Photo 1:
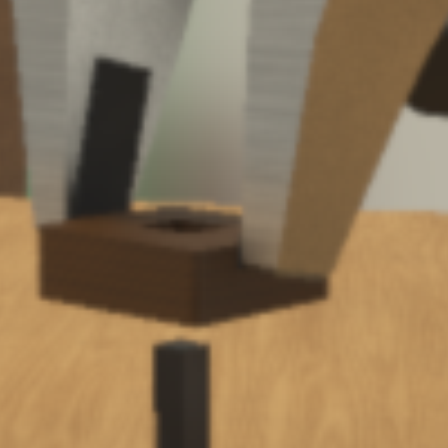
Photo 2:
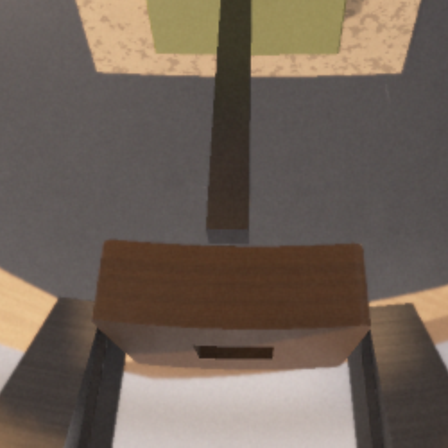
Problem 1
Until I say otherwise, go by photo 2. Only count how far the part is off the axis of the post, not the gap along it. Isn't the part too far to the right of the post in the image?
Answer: Yes
